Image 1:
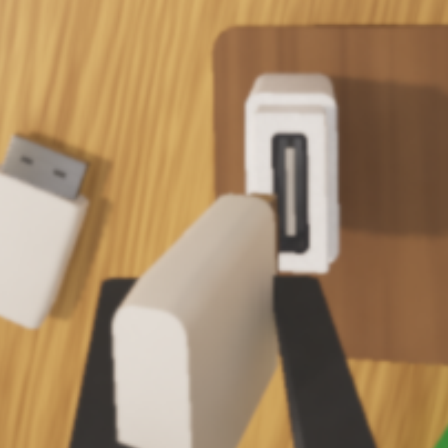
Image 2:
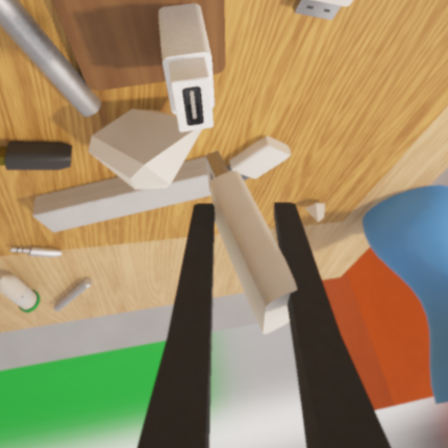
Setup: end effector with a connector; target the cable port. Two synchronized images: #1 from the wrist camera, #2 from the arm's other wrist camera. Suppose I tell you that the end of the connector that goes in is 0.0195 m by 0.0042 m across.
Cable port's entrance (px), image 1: (290, 193)
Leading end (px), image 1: (265, 256)
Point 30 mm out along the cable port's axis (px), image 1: (285, 250)
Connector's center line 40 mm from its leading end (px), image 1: (157, 413)
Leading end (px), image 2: (213, 171)
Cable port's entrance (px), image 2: (193, 107)
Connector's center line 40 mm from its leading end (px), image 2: (277, 308)
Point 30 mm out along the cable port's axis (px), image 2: (205, 184)
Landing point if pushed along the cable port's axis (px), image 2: (201, 102)
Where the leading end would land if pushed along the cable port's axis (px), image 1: (273, 203)
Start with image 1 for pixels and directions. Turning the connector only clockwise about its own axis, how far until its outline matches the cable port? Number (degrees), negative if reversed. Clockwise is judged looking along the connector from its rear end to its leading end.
0
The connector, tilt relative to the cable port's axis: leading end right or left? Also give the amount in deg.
Right, 12 degrees
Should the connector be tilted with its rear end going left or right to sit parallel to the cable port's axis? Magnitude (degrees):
Right, 12 degrees
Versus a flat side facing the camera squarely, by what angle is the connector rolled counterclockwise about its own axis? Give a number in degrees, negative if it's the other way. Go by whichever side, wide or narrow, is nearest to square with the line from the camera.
33
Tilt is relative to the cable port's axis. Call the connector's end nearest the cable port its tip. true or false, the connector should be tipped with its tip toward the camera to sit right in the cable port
false
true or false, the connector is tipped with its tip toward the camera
true
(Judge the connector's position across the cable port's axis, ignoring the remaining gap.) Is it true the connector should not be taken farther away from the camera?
Yes
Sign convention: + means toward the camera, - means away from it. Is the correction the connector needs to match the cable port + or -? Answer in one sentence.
The correction is +.
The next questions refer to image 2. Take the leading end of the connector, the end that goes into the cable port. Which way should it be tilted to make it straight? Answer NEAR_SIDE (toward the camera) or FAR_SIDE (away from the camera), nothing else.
NEAR_SIDE
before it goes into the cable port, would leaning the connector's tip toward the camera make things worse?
no
